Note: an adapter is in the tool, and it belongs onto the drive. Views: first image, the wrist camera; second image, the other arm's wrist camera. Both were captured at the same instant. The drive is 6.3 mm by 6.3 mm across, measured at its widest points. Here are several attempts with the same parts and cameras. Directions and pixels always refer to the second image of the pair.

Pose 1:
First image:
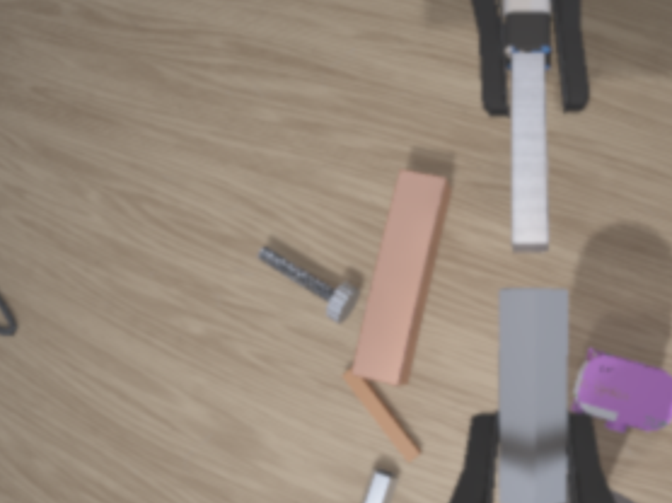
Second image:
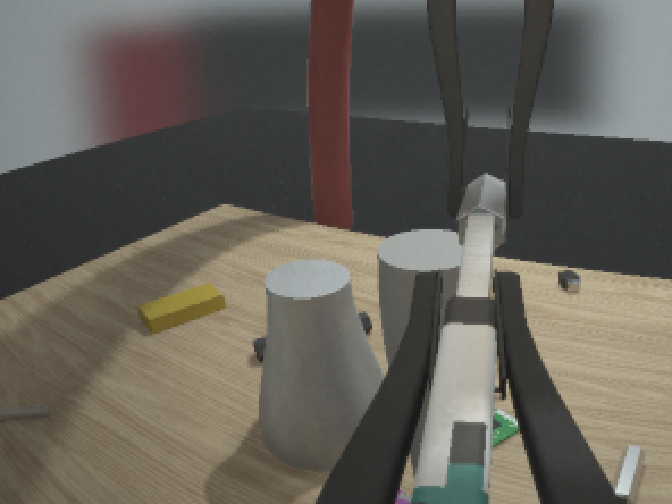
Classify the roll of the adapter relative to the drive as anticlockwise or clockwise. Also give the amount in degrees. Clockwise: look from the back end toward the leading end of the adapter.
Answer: Anticlockwise, 25°
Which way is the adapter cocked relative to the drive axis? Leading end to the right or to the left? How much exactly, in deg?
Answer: Left, 1°
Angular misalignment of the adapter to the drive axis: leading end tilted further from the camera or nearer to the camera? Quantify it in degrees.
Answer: Nearer, 9°
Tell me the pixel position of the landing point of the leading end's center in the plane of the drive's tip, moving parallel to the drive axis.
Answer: [479, 242]

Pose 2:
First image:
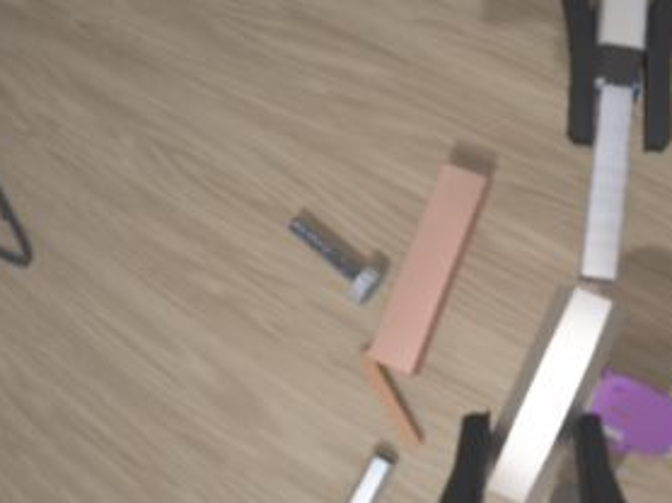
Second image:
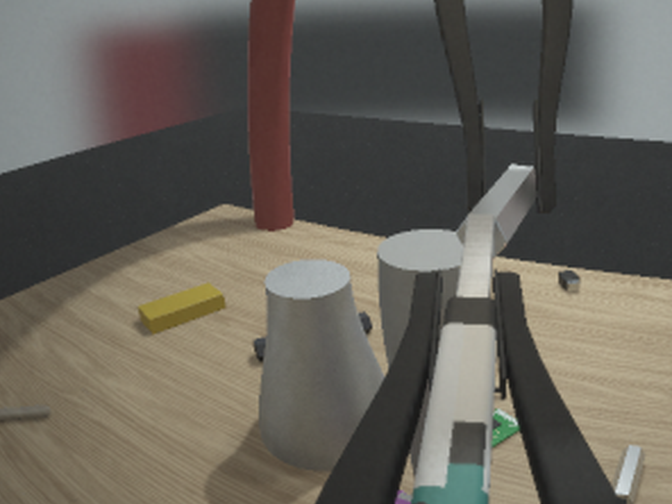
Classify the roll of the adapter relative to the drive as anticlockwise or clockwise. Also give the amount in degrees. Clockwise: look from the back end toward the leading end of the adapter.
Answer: Anticlockwise, 1°
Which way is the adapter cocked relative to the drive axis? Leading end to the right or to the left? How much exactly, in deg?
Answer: Left, 16°
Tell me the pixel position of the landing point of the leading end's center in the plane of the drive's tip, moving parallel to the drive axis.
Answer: [480, 242]

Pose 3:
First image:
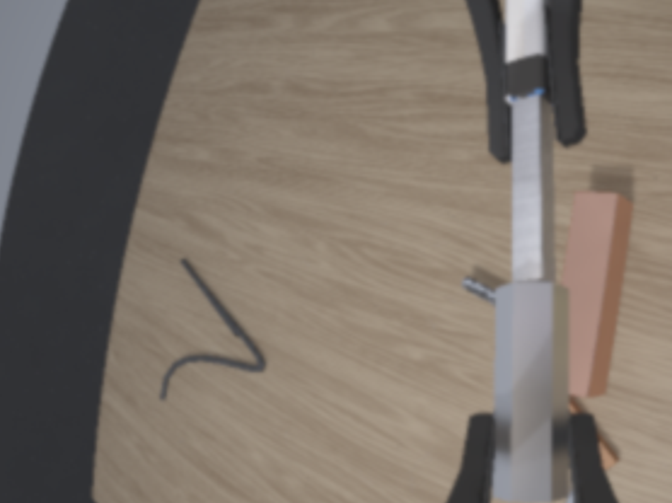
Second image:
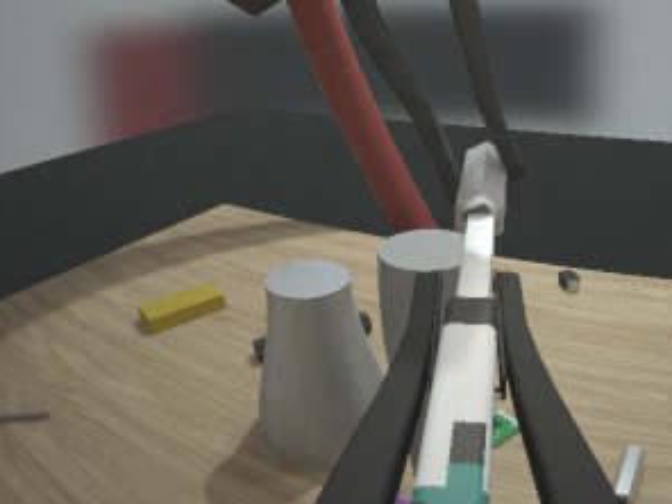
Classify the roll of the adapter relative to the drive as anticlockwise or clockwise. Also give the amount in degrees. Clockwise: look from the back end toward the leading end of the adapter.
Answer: Clockwise, 27°
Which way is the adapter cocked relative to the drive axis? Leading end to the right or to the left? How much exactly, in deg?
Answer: 0°
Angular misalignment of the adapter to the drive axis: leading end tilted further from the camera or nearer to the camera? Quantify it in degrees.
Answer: 0°
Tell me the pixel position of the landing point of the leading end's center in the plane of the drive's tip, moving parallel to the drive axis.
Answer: [479, 221]
